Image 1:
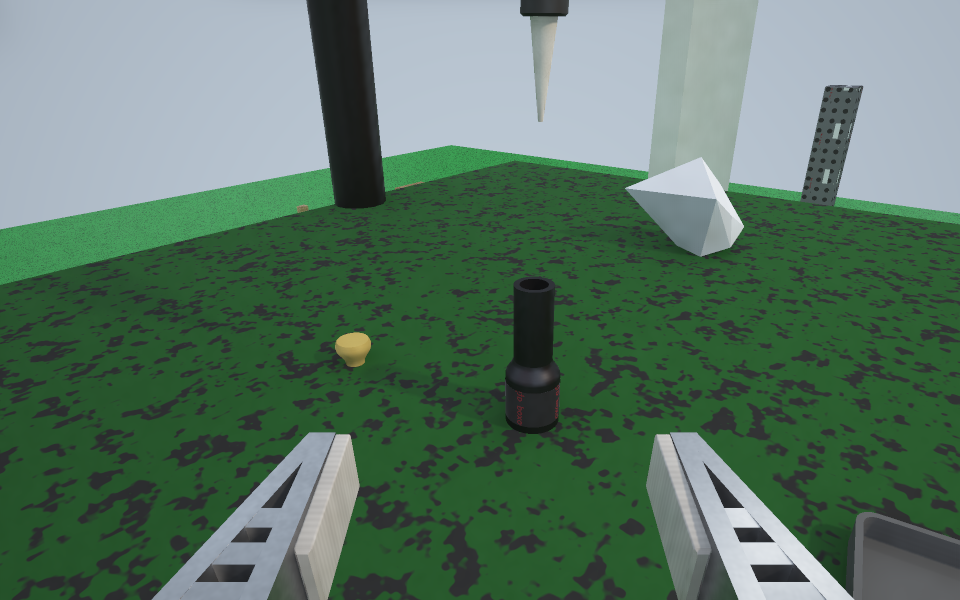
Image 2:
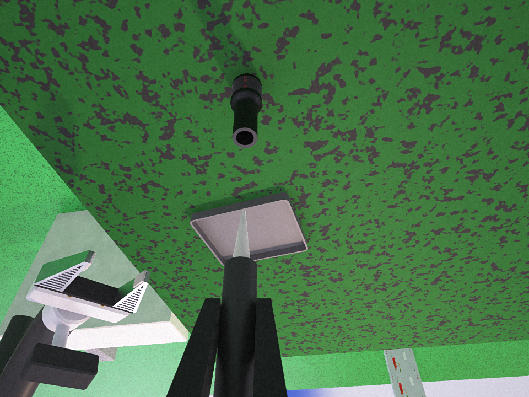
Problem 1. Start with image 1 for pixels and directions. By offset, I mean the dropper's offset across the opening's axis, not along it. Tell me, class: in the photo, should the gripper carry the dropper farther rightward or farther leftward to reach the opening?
It should carry it farther leftward.
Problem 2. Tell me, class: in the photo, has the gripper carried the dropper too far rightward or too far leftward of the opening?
It has carried it too far rightward.
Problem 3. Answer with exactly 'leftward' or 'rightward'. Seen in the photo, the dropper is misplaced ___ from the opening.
rightward
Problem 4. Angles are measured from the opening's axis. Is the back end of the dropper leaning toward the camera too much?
Yes
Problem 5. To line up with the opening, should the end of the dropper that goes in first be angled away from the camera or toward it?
toward
